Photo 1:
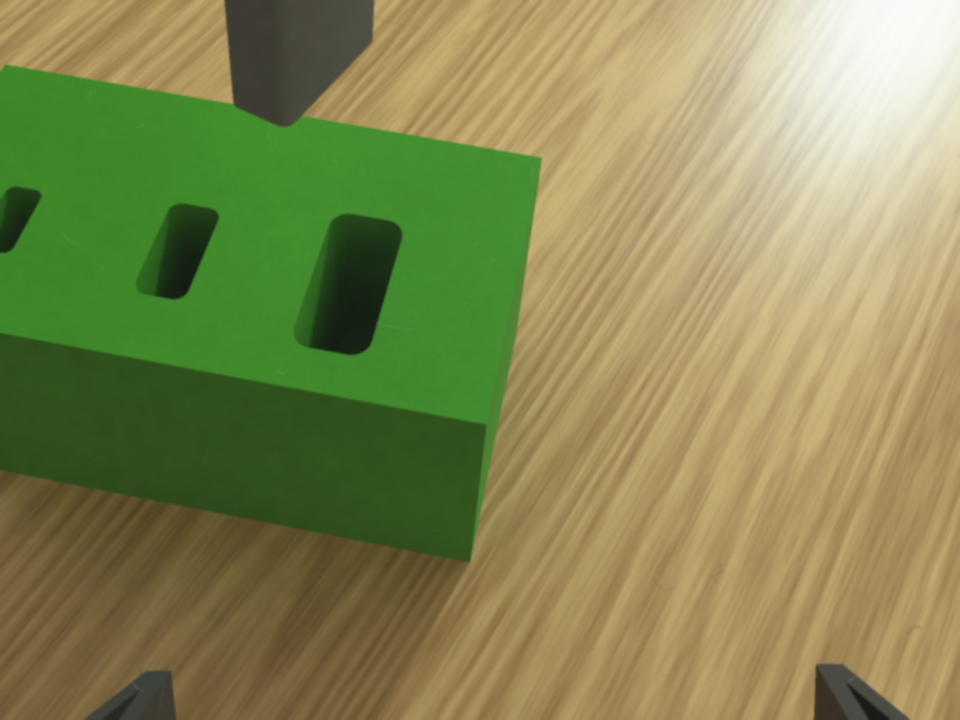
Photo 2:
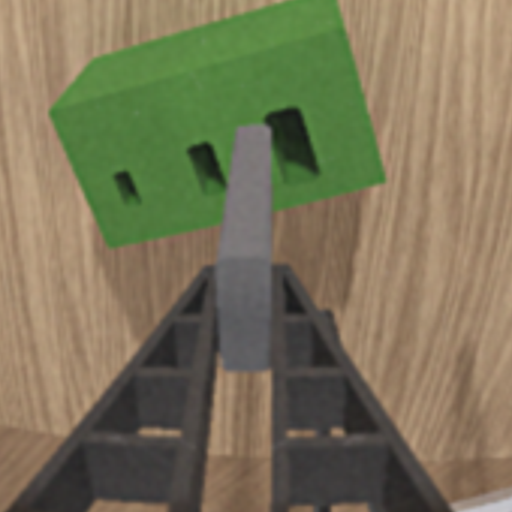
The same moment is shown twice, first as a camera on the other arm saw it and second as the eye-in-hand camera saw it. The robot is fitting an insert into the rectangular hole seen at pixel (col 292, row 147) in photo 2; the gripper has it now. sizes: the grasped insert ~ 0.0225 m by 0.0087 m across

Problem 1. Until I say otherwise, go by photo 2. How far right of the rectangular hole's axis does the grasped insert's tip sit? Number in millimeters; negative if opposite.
-10.1
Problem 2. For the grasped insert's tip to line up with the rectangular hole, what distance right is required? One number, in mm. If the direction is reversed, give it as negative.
10.1
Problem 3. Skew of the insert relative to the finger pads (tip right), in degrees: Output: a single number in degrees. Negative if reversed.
0.0
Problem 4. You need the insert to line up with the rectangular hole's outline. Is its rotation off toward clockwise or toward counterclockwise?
It's off toward clockwise.
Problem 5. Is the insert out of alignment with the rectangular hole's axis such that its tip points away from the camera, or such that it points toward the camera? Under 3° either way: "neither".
Away
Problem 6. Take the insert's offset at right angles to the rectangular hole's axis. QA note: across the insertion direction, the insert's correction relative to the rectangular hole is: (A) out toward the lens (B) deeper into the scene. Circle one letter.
B
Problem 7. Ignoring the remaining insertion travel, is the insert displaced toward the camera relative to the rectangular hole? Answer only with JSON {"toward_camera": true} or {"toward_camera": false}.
{"toward_camera": true}
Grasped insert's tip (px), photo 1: (305, 69)
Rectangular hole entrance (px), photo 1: (349, 281)
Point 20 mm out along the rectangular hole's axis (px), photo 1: (341, 192)
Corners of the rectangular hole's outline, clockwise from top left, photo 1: (334, 210), (406, 223), (367, 358), (288, 343)
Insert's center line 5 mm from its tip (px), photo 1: (305, 37)
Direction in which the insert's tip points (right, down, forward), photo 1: [-0.12, 0.59, 0.80]
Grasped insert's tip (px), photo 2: (254, 168)
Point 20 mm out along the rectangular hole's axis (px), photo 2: (292, 179)
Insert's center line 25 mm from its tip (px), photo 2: (251, 208)
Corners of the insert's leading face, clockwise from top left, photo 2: (235, 125), (270, 125), (272, 208), (238, 208)
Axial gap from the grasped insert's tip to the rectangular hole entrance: 30.2 mm
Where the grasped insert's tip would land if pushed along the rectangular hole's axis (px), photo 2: (259, 121)
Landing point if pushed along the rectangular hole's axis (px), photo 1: (323, 218)
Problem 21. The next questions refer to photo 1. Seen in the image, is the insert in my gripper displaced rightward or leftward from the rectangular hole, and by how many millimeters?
Leftward, 2.9 mm
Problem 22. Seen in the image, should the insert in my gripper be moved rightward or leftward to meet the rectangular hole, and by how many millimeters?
Rightward, 2.9 mm
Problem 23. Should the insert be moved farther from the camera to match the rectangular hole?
No
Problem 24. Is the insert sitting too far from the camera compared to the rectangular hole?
Yes
